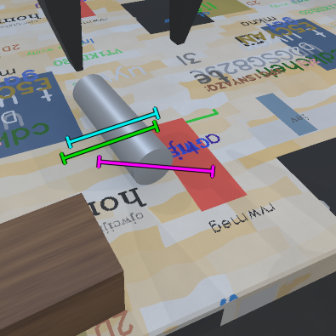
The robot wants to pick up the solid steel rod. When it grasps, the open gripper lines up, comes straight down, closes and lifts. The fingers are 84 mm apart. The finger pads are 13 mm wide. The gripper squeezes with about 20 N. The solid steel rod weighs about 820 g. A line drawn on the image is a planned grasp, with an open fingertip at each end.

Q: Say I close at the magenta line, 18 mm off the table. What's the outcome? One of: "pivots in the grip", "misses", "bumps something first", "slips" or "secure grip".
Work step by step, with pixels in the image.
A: Open fingertips: (99, 161) and (212, 171)
Way in: clear.
The fingers overlap it by 16 mm from their tips.
They meet a corner or a slope.
That's too steep for friction to hold.
Answer: slips
